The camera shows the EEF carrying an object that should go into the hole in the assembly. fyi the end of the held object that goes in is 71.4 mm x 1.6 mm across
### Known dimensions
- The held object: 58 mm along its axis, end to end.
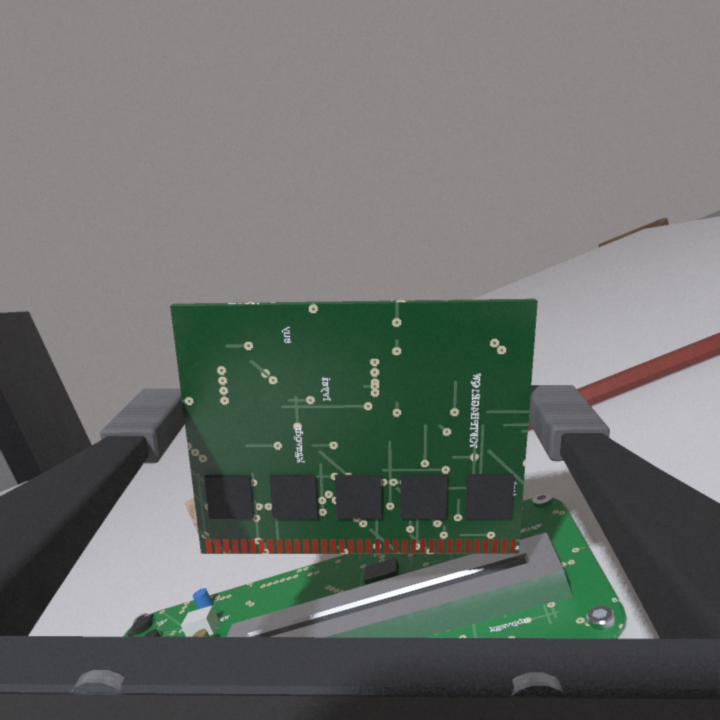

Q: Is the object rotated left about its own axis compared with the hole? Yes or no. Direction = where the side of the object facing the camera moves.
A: no
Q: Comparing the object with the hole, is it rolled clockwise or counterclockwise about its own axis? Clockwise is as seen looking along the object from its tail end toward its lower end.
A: counterclockwise
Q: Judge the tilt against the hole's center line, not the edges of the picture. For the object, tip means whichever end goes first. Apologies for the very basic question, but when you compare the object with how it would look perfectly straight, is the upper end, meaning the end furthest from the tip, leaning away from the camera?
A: No
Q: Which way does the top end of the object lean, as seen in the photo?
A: Right
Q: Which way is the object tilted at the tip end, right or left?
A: Left
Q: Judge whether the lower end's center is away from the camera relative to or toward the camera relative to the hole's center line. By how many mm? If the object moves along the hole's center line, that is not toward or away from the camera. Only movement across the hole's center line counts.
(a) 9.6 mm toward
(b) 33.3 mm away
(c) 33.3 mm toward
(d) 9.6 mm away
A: a
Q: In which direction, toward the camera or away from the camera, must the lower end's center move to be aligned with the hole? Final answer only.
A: away
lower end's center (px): (358, 552)
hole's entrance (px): (381, 599)
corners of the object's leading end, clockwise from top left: (209, 550), (510, 549), (512, 554), (207, 554)
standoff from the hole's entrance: 18.6 mm
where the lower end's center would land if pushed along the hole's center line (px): (386, 622)
